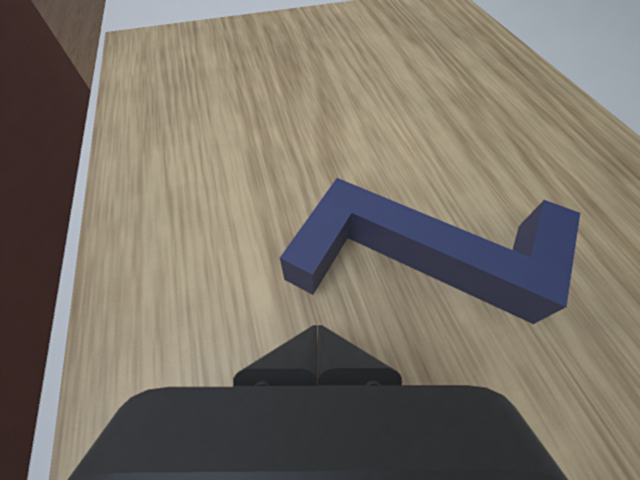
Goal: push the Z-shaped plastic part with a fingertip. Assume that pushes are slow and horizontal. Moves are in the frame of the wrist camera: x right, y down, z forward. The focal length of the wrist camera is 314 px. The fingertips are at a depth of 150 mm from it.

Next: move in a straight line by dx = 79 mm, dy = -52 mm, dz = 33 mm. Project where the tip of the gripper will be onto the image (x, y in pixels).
(454, 228)

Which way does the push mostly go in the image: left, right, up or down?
right

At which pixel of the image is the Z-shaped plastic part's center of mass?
(429, 246)

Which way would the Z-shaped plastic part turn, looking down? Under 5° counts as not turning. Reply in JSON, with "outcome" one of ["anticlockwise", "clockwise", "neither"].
{"outcome": "neither"}

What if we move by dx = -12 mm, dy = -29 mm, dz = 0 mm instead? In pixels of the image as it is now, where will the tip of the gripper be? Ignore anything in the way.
(291, 274)

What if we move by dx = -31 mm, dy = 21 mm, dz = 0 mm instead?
(253, 377)
